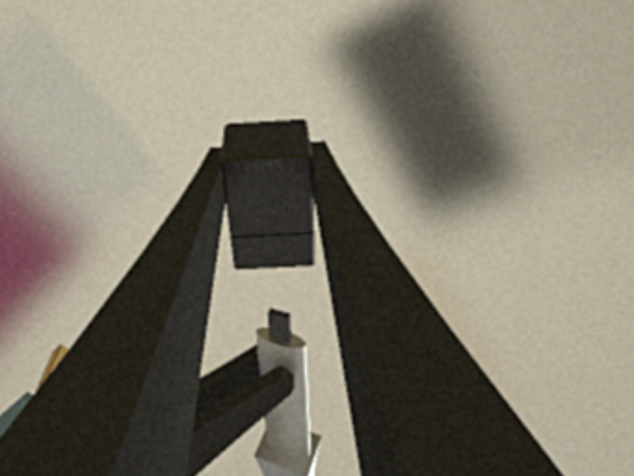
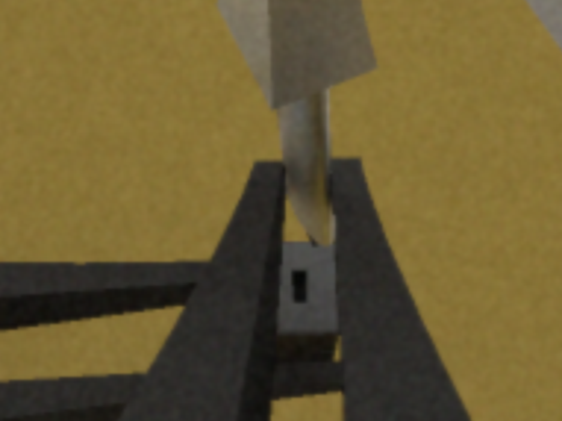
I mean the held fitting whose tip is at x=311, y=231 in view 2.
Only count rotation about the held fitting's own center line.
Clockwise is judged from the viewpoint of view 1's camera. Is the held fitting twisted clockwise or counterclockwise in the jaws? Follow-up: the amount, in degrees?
23° clockwise
